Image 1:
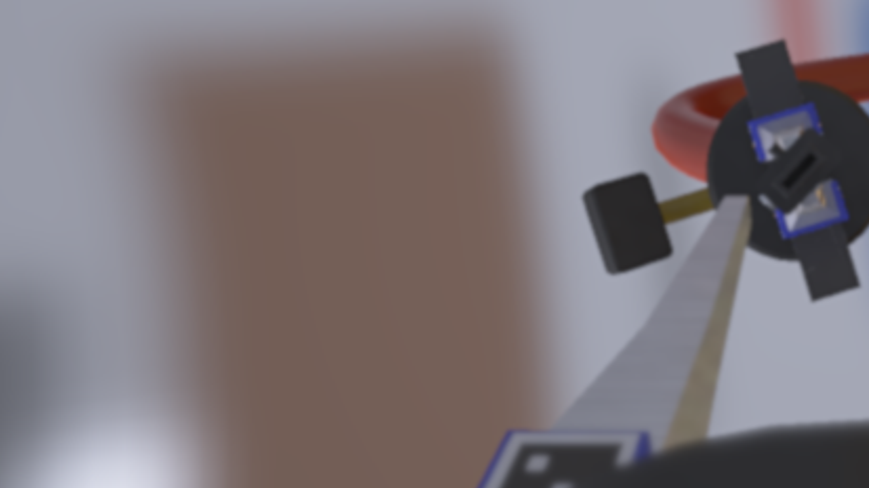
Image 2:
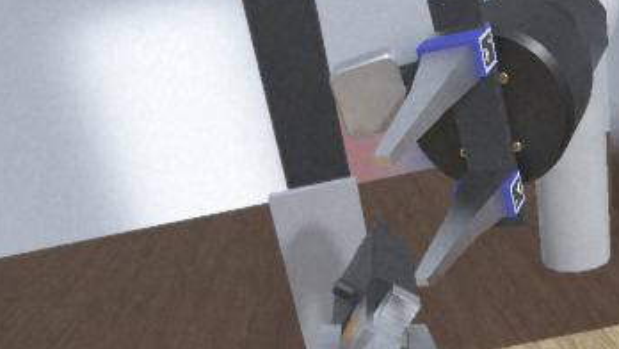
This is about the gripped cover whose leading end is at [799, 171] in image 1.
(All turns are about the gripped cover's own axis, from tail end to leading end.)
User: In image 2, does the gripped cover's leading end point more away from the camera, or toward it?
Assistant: away

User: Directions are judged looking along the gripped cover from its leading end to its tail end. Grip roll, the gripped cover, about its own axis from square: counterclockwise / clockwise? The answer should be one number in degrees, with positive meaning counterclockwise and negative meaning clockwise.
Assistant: 30.2

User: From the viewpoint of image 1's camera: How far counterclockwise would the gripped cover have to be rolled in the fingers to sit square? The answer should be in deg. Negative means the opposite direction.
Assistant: -30.2

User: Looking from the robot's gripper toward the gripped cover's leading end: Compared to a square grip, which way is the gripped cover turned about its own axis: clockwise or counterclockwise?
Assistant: clockwise

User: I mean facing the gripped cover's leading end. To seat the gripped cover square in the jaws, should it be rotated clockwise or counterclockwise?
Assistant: clockwise
